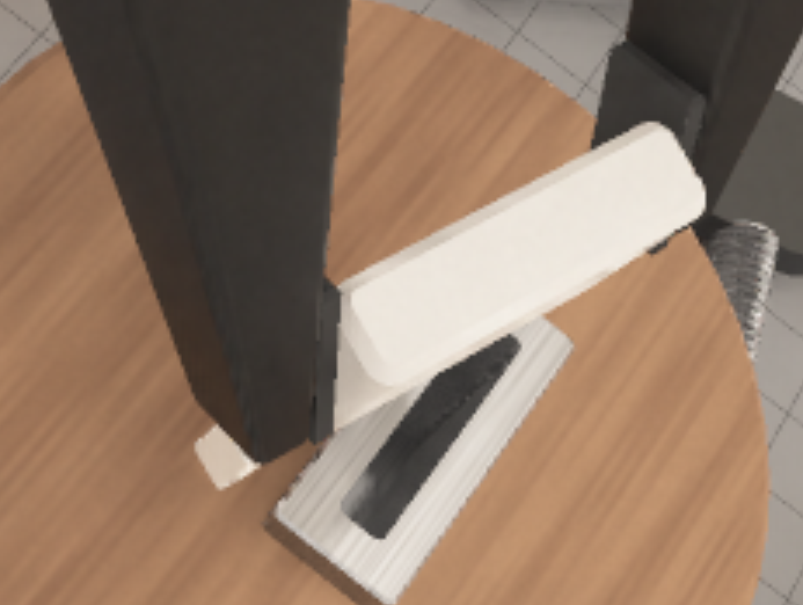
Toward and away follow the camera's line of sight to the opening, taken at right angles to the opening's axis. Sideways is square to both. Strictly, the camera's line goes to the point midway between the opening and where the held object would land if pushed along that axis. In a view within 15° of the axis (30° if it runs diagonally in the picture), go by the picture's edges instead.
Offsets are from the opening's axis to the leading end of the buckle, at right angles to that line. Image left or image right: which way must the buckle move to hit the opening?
Image right
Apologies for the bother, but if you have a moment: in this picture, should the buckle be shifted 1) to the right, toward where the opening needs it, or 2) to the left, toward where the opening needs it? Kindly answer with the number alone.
1
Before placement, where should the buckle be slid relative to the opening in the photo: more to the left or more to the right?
It should be slid more to the right.
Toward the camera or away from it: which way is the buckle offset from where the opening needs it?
Toward
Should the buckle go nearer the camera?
No
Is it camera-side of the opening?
Yes.
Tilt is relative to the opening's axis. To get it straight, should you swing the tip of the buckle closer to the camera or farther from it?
closer
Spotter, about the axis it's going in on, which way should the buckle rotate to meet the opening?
Counterclockwise
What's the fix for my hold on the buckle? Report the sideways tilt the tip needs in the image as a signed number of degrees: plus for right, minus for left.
6°
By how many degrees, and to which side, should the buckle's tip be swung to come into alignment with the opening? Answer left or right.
6 degrees, right
